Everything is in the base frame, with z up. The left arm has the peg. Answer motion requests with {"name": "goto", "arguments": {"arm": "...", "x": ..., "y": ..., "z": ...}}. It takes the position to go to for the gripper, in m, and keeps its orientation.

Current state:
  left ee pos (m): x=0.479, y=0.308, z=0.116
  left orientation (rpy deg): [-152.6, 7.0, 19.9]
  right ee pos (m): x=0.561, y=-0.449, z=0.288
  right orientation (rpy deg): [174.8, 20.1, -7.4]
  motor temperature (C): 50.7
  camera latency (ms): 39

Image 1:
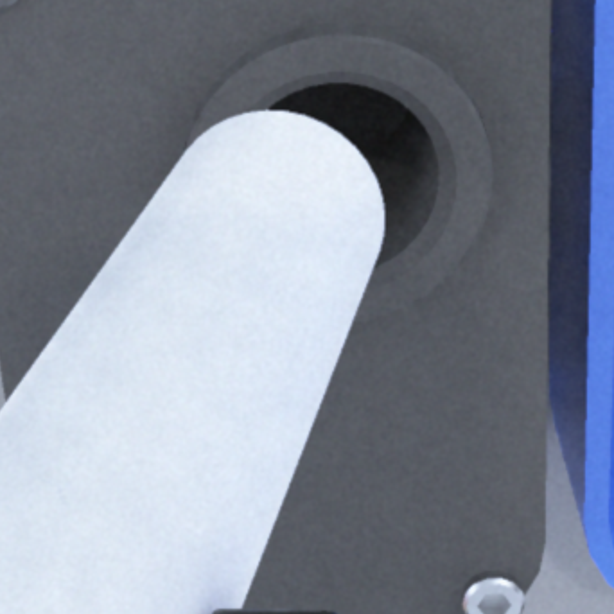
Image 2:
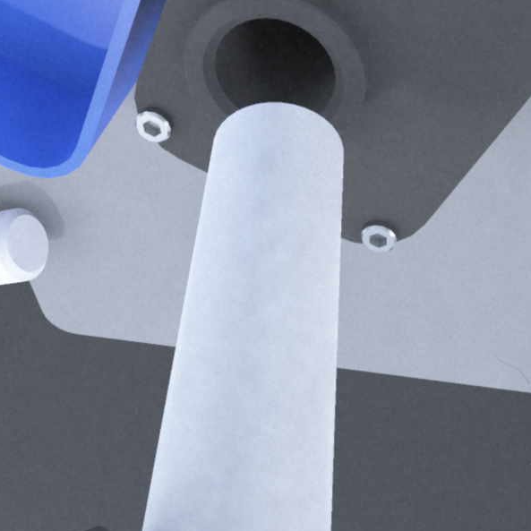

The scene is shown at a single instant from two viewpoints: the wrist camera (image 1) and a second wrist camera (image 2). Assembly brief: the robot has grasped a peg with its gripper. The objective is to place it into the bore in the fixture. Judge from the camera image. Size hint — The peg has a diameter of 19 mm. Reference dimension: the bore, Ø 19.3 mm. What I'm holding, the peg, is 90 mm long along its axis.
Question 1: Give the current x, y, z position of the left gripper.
x=0.479, y=0.308, z=0.116
